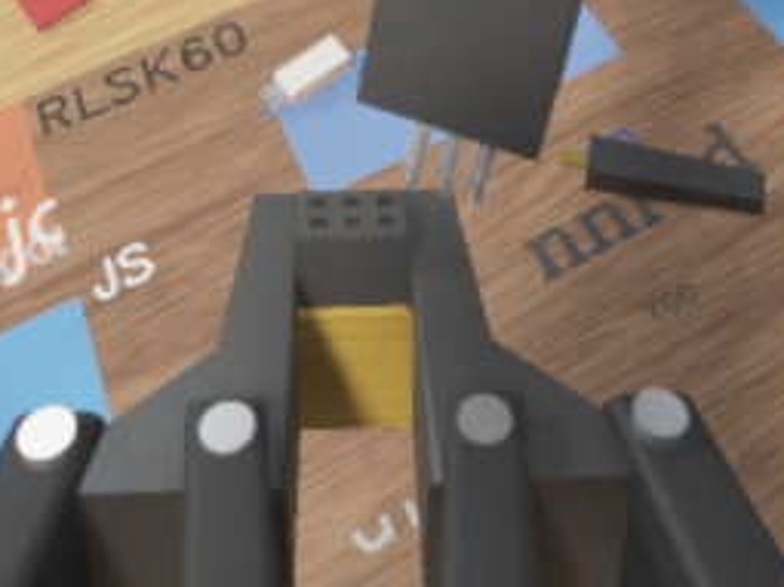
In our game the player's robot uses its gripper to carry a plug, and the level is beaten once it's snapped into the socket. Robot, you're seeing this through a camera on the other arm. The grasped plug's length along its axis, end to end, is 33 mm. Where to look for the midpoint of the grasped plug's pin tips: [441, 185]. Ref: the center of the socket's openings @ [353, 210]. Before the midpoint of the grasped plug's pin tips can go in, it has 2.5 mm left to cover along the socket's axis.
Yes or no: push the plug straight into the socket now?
No. Tilt the plug's rear end 15° left and 3° towards the camera, pivoting on its tip. Move the plug 9.3 mm left and 0.7 mm towards the camera. Then push it straight in.
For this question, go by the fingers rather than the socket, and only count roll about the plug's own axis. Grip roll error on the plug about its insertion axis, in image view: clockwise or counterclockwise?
counterclockwise
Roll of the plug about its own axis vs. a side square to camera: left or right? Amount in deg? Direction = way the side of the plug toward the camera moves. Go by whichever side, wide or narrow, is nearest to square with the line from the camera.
right, 12°
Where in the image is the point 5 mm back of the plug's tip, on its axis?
[453, 142]
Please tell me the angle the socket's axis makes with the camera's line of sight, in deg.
56°
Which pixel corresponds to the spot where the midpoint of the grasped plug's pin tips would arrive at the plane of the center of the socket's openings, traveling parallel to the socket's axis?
[441, 206]
